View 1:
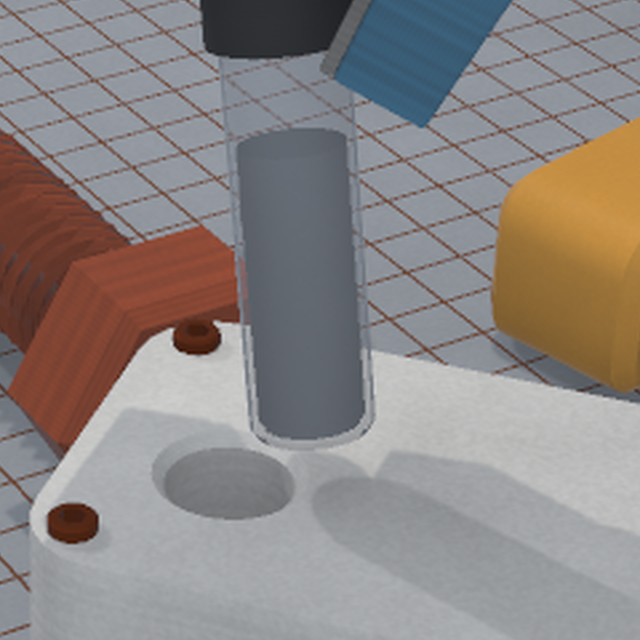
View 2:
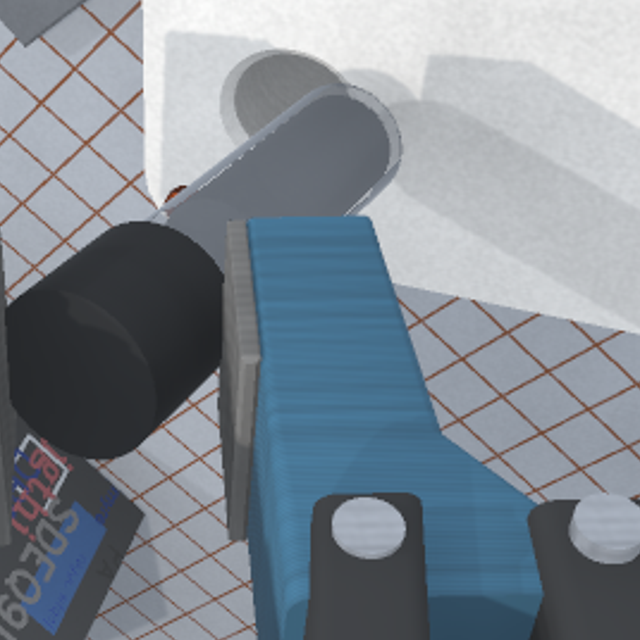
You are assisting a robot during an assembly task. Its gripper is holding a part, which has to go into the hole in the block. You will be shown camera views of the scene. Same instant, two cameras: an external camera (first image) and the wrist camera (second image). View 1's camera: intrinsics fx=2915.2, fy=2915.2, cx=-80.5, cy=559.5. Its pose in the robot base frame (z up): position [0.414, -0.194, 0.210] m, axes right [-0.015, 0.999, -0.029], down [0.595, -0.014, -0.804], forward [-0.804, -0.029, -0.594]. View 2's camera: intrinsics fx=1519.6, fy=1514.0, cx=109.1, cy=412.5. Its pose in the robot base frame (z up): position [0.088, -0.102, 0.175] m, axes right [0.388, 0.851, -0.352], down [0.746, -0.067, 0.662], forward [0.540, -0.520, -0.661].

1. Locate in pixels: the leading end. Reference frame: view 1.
(312, 429)

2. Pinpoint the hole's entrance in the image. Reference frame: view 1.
(229, 473)

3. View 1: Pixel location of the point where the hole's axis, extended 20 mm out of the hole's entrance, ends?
(236, 311)

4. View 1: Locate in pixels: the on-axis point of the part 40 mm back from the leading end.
(283, 50)

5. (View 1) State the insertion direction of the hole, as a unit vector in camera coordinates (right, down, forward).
[0.03, 0.80, 0.59]

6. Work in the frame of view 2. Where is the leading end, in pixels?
(348, 139)

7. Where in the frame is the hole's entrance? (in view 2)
(289, 114)

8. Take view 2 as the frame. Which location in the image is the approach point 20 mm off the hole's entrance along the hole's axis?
(236, 217)

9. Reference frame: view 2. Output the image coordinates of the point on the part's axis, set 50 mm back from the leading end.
(105, 348)

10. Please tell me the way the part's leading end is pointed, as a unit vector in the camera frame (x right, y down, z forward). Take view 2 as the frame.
[0.51, -0.48, 0.71]

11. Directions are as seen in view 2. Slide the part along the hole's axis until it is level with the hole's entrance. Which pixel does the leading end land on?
(362, 109)

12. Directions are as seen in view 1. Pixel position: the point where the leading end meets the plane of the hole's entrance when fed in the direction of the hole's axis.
(309, 477)

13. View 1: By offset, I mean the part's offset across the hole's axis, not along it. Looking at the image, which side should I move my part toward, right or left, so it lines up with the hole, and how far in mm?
Left, 8.4 mm

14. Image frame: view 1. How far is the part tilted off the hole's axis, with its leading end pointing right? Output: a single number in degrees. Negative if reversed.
+7

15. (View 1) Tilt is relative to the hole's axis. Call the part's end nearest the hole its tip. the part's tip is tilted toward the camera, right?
yes

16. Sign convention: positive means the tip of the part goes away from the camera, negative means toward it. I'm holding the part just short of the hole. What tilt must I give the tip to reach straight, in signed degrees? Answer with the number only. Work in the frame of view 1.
13

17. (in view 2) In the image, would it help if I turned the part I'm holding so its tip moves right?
No

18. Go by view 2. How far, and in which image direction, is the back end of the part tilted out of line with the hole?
13° to the left
